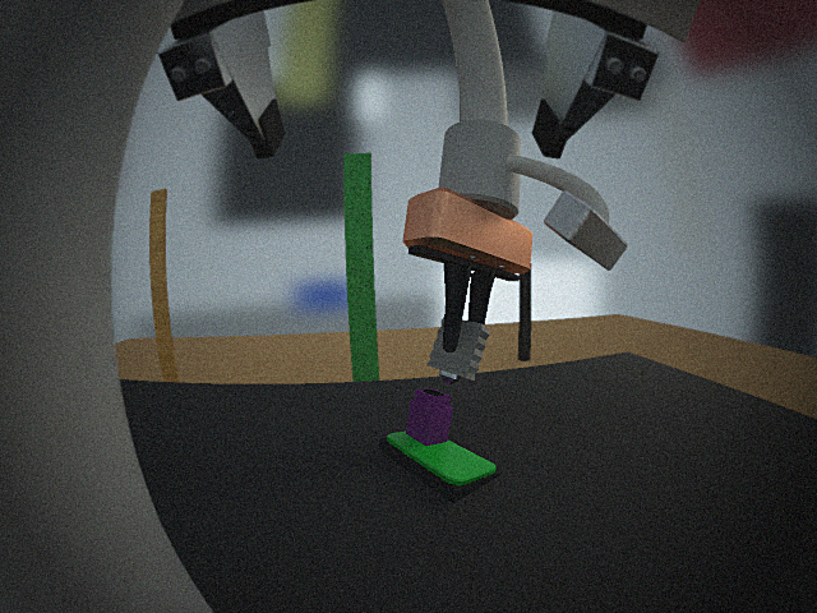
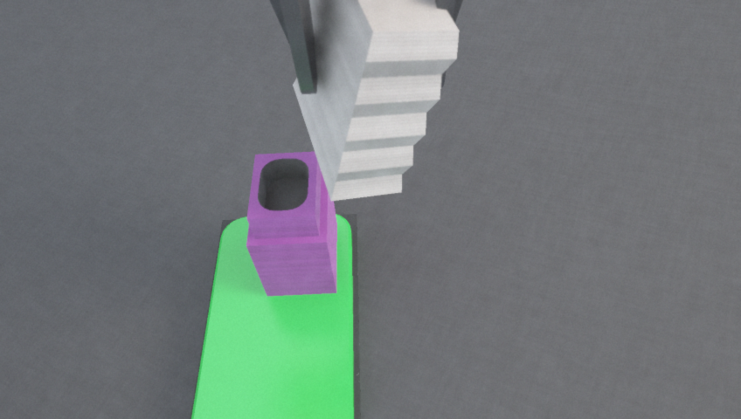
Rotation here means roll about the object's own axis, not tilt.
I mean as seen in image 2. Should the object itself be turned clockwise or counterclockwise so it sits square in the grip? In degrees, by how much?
16° clockwise
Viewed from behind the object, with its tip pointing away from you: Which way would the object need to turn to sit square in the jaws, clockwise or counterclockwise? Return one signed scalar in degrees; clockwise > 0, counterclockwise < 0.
16
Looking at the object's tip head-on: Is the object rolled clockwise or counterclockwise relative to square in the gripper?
clockwise
